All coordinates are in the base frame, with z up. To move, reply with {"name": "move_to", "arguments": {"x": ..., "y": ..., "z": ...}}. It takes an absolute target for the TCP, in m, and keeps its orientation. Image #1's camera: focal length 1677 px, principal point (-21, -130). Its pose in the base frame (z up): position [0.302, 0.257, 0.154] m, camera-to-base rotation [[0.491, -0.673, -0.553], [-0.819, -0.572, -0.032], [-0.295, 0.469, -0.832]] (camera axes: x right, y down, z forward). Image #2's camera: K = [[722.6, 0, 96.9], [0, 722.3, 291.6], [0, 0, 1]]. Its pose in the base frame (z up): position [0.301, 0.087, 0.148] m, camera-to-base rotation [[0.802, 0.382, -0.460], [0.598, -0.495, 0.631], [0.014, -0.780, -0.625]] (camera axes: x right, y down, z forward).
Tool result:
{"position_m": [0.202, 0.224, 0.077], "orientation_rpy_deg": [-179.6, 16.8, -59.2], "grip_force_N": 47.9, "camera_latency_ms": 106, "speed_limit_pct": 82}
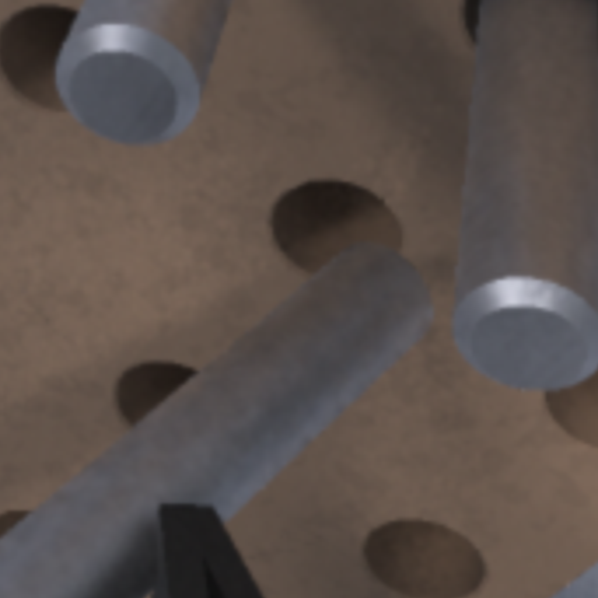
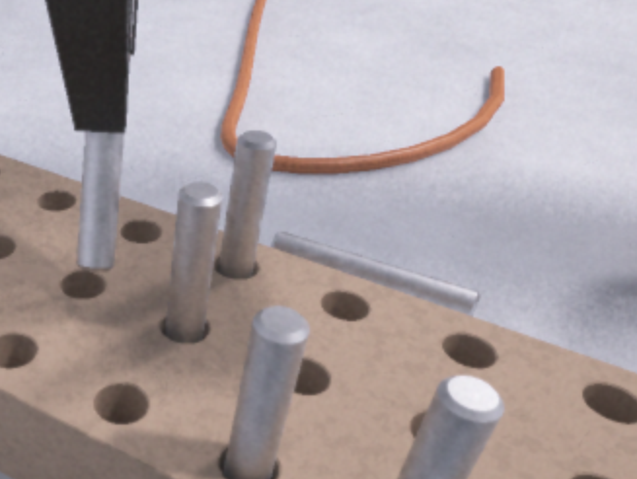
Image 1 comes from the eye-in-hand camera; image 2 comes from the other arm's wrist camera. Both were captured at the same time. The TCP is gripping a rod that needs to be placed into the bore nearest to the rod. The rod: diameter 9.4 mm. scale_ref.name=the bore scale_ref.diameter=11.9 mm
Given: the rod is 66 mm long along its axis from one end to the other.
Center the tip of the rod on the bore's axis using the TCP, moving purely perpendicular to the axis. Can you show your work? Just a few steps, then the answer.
Now at [0.202, 0.224, 0.077]
Move by [-0.006, 0.003, 0.000]
x: 0.202 - 0.006 = 0.196
y: 0.224 + 0.003 = 0.227
z: 0.077 + 0.000 = 0.077
Answer: {"name": "move_to", "arguments": {"x": 0.196, "y": 0.227, "z": 0.077}}
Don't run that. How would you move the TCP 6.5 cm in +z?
{"name": "move_to", "arguments": {"x": 0.202, "y": 0.224, "z": 0.142}}
